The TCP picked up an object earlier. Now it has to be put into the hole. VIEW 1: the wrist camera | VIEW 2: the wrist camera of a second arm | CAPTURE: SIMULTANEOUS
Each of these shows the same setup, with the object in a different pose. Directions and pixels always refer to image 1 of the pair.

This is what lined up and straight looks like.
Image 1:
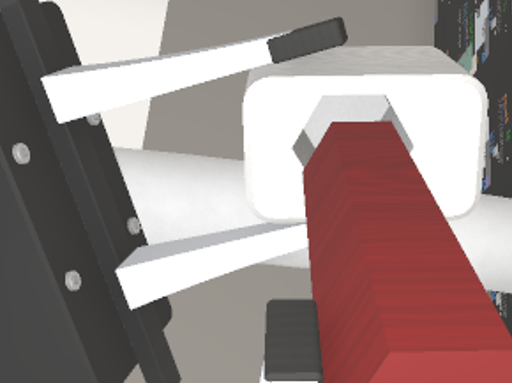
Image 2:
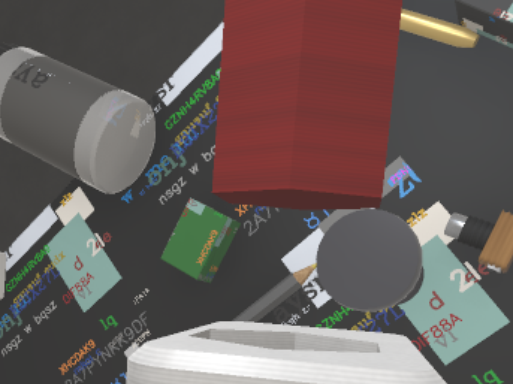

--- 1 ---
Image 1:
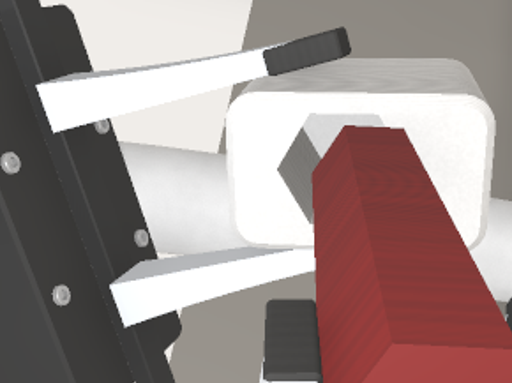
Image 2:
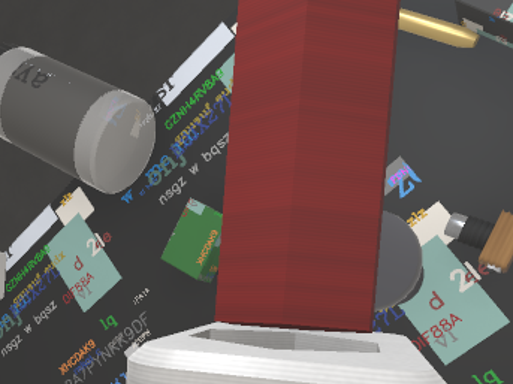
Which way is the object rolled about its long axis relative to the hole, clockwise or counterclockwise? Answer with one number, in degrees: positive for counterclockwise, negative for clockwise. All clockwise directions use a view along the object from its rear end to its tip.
-3

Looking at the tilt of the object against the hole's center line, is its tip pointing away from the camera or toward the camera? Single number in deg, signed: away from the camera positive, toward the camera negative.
2

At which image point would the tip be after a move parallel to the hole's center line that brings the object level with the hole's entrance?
(370, 174)
